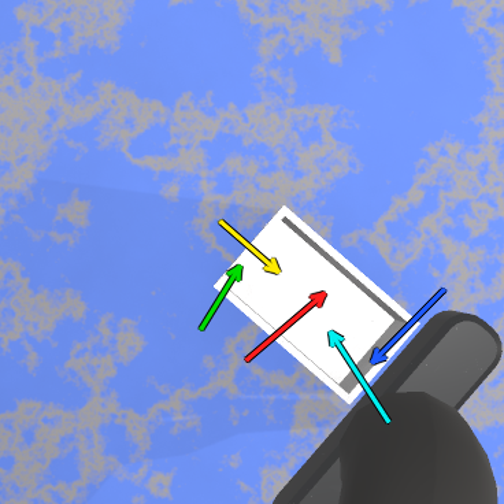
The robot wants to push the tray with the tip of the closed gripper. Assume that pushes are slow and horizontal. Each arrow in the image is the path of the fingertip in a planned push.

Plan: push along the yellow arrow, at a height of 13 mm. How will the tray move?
It slides along with almost no turn.
